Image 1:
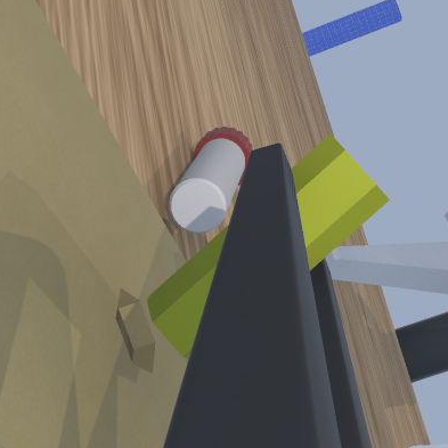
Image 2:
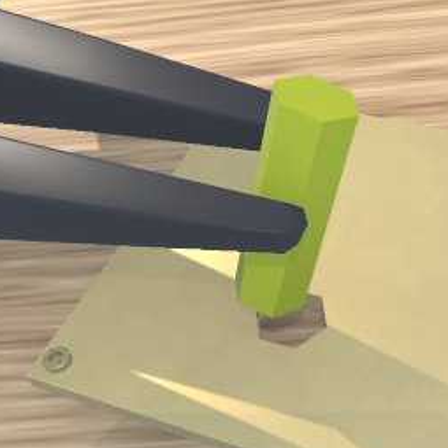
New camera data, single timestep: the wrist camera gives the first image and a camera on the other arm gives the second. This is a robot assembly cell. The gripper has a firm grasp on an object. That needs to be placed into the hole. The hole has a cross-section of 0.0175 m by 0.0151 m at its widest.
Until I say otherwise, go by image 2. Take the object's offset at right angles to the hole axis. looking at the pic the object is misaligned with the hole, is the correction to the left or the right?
to the right
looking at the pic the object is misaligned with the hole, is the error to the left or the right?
to the left
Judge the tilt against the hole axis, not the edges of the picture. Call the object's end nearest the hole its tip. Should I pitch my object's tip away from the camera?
Yes.
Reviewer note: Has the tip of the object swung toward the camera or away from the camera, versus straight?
The tip has swung 5° toward the camera.
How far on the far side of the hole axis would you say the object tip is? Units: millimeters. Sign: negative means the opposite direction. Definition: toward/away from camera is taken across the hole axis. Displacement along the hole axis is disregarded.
1.9
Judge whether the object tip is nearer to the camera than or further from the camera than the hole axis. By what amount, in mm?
Further, 1.9 mm
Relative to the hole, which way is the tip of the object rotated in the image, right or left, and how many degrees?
Left, 21 degrees
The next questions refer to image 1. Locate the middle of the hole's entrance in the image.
(136, 330)
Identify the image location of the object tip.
(175, 331)
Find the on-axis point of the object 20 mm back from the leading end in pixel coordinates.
(255, 259)
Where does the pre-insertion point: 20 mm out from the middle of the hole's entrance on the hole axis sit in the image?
(233, 296)
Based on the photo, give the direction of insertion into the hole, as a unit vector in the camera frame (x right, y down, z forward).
[-0.93, 0.35, 0.12]
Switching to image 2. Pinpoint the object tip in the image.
(269, 291)
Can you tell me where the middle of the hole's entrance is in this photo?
(290, 317)
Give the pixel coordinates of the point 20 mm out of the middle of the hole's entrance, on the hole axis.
(276, 257)
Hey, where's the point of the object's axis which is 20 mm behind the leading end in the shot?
(287, 217)
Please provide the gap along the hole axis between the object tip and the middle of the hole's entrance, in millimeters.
8.1 mm
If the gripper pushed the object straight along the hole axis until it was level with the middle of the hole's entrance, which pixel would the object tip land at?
(275, 314)
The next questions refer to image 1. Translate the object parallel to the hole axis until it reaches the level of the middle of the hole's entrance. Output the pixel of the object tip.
(135, 345)
